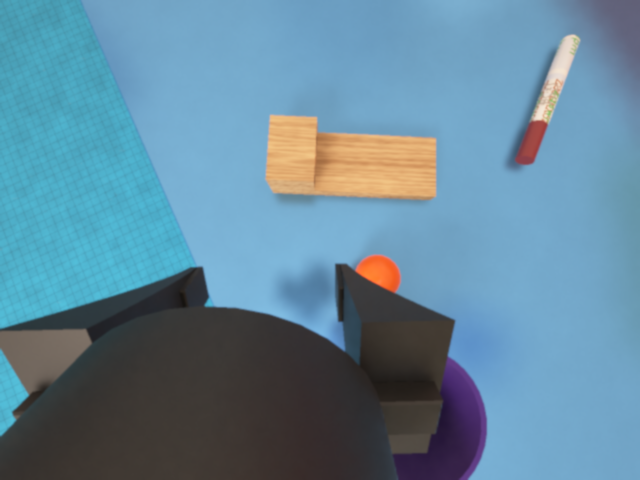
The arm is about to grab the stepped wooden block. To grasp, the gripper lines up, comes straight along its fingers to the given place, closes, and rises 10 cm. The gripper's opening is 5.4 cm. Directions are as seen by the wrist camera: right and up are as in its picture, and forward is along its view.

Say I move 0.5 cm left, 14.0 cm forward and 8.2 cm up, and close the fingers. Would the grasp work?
Yes
